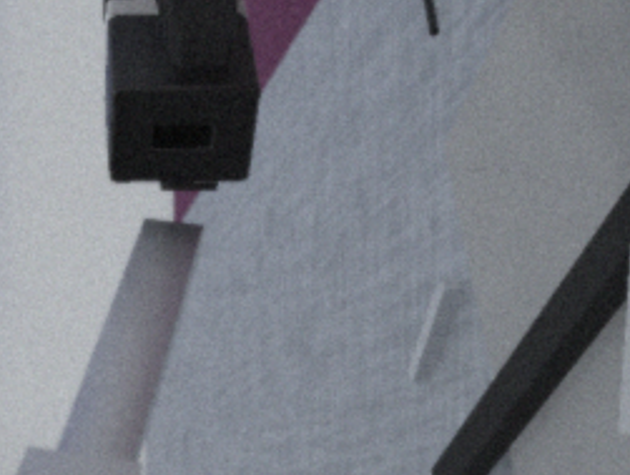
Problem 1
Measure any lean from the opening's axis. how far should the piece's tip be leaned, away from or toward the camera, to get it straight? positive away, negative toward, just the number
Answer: -13.2°

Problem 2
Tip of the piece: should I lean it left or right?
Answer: Left.

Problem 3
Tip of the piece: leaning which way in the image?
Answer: Right

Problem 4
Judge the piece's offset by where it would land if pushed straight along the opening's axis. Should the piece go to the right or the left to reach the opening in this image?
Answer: The right

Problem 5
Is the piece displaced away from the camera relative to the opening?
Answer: Yes
